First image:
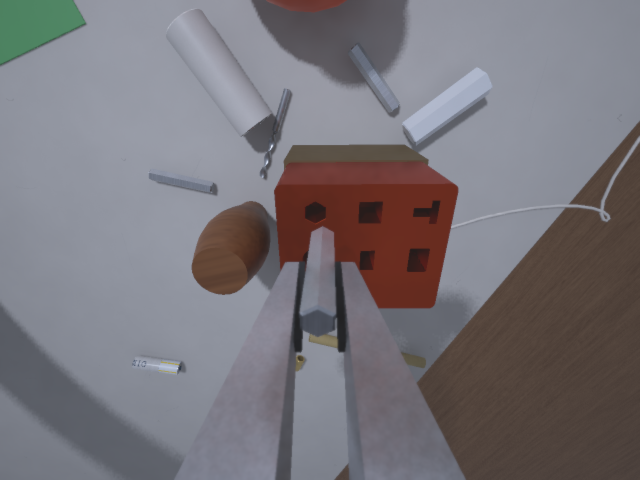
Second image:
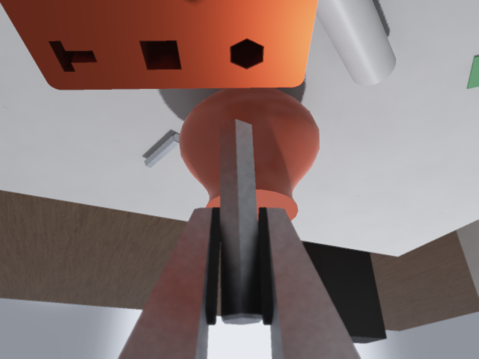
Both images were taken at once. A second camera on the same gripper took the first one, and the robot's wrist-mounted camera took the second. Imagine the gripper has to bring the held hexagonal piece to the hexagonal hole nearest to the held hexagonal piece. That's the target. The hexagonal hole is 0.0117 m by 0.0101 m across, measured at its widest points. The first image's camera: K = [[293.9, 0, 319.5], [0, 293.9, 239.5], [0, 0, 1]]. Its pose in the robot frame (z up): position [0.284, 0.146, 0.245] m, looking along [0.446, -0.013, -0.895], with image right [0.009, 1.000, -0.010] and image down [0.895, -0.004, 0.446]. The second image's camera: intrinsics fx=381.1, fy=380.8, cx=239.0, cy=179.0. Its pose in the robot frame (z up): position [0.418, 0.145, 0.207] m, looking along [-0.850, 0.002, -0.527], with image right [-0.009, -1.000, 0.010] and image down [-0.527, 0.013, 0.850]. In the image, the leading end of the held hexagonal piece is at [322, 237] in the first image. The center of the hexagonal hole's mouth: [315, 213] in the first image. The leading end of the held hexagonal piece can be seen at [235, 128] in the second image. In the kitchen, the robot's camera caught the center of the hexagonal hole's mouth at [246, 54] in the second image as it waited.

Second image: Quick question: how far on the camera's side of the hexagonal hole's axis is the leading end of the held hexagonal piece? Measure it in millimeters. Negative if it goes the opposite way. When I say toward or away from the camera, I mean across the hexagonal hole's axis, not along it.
-1
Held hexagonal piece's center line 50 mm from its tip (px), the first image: [317, 321]
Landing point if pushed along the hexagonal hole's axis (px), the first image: [322, 211]
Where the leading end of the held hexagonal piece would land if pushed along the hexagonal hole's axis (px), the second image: [235, 57]
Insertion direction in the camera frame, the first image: [0.01, -0.45, 0.89]
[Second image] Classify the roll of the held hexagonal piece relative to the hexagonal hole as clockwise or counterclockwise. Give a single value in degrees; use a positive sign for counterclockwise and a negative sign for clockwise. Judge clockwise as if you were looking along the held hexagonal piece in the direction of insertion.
-0.5
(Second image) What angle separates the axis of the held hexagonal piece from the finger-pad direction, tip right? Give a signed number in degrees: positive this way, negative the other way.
-1.9
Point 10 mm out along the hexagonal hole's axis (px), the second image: [247, 76]
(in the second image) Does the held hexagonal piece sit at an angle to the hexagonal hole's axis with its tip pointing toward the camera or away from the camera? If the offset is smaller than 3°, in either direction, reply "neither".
neither
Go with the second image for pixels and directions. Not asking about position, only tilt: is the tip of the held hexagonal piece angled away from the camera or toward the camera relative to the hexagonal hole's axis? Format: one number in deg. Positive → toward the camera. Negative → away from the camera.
1.7
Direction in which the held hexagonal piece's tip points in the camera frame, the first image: [0.03, -0.42, 0.91]
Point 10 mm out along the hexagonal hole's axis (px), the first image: [314, 221]
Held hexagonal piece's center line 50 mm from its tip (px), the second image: [242, 317]
